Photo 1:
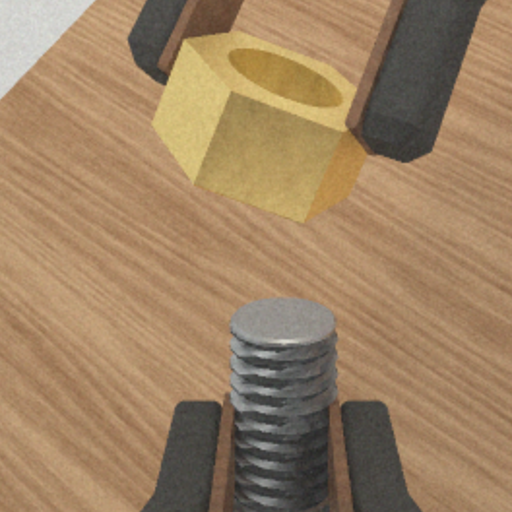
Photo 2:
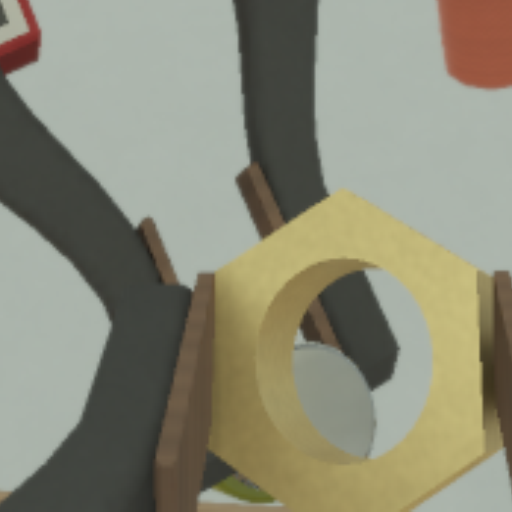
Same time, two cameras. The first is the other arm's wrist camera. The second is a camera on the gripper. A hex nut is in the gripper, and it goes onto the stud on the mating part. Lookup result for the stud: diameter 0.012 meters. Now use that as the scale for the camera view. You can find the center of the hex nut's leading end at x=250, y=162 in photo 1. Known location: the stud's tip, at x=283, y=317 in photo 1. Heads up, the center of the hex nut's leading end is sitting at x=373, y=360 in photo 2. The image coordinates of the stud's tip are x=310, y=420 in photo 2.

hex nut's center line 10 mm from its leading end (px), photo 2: x=343, y=358
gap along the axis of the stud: 17 mm
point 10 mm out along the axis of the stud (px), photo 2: x=331, y=419
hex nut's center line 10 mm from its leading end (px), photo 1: x=285, y=78

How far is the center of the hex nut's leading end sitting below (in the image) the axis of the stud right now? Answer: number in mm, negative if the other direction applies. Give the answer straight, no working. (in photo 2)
-4

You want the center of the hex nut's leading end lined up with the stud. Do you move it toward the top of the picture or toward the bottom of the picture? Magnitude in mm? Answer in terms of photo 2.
down, 4 mm
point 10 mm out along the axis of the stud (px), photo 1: x=283, y=225
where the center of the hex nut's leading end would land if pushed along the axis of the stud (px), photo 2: x=332, y=368
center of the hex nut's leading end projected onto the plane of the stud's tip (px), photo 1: x=250, y=327

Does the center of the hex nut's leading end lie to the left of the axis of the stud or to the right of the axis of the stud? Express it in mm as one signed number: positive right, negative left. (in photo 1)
-4

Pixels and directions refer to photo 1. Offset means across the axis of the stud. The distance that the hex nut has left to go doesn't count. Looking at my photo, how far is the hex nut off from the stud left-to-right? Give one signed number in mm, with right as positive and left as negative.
-4 mm

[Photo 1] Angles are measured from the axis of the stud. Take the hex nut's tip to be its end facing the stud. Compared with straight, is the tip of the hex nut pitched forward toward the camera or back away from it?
The tip is pitched back away from the camera.
